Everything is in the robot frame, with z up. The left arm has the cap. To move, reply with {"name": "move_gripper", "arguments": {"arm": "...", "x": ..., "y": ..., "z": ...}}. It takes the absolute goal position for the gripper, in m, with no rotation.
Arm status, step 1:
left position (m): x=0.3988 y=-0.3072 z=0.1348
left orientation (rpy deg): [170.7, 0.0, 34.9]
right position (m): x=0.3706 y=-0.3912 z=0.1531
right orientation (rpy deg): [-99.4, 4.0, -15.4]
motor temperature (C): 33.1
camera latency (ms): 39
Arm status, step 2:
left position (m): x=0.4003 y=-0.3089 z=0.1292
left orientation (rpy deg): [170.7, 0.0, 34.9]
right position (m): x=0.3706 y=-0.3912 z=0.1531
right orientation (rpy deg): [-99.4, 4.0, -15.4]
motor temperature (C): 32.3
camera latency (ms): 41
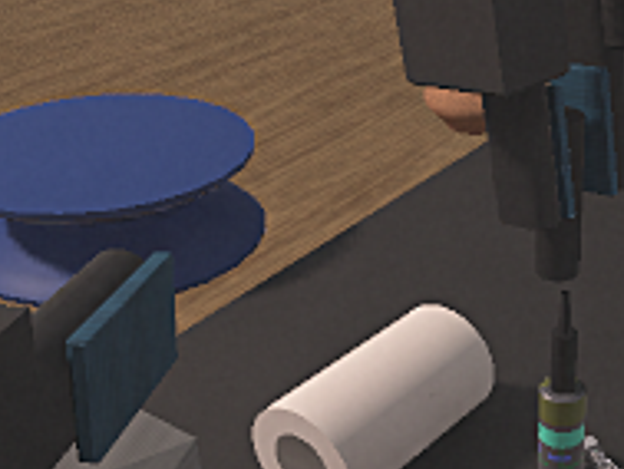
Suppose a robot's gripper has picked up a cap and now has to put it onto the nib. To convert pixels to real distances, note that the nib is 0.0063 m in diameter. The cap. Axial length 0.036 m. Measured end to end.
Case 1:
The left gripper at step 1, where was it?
x=0.3988 y=-0.3072 z=0.1348
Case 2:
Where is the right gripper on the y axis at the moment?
-0.3912
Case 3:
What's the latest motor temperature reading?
32.3 C
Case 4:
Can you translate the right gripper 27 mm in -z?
{"name": "move_gripper", "arguments": {"arm": "right", "x": 0.3706, "y": -0.3912, "z": 0.1261}}
